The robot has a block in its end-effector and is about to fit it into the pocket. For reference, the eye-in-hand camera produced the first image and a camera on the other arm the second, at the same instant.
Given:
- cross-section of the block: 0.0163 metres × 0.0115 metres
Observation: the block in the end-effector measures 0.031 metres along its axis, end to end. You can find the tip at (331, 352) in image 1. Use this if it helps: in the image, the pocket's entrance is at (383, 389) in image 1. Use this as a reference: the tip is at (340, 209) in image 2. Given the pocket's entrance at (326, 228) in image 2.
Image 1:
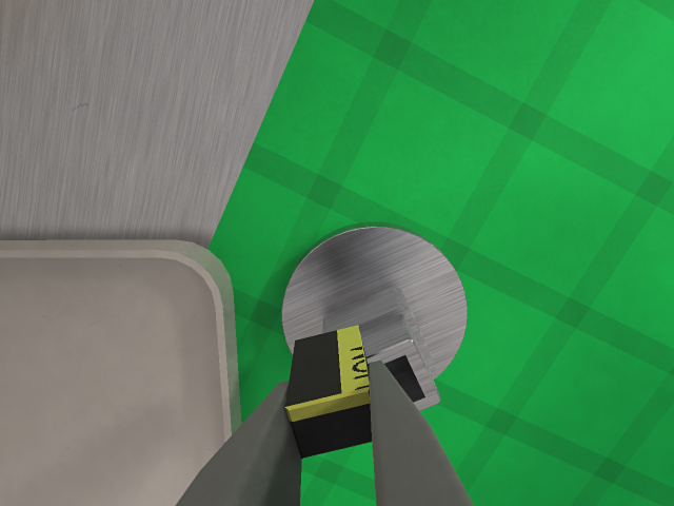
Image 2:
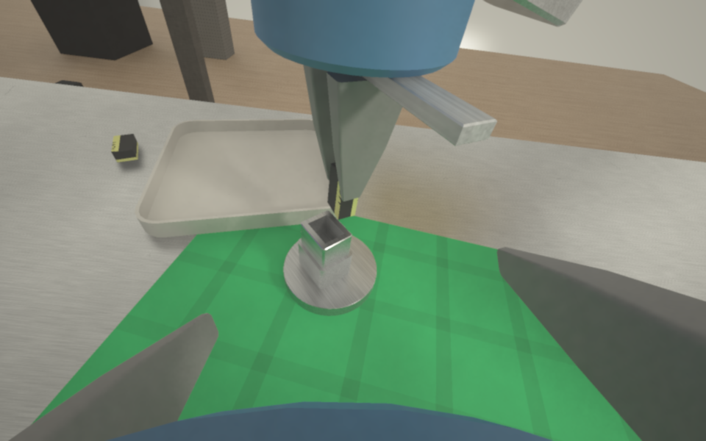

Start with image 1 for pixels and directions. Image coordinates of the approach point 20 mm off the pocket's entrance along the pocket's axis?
(391, 437)
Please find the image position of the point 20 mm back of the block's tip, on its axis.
(333, 393)
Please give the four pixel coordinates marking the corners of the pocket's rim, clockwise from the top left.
(341, 381), (405, 354), (425, 397), (362, 423)
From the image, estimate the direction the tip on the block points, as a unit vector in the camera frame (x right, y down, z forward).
[-0.03, -0.23, 0.97]
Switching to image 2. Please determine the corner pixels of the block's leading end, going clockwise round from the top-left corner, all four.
(328, 203), (343, 199), (353, 215), (338, 219)
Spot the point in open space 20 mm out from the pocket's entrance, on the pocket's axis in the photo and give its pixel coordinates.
(327, 203)
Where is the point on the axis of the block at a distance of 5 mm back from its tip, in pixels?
(341, 203)
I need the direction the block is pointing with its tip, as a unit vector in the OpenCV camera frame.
[-0.13, 0.69, 0.71]
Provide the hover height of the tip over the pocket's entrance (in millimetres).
1.6
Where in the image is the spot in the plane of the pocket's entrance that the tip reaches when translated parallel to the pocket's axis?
(340, 210)
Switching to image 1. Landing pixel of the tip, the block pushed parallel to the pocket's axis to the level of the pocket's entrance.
(332, 349)
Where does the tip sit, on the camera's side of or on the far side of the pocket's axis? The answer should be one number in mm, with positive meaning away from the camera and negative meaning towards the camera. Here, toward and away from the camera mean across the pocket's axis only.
-12.5
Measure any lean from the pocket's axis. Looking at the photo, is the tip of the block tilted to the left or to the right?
To the left.
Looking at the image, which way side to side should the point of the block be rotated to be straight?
Right
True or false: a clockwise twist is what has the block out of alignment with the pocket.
True
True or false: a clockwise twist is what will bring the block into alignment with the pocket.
False
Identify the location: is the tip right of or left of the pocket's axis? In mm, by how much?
12.6 mm left
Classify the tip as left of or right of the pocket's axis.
Left
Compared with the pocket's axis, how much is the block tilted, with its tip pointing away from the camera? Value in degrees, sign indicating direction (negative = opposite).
1
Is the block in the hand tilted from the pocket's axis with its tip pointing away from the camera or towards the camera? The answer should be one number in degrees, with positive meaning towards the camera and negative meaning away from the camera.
-1
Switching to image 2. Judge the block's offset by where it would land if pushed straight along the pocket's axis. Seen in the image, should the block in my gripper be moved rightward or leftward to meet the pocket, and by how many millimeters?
Leftward, 8.0 mm
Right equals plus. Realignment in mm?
-8.0 mm
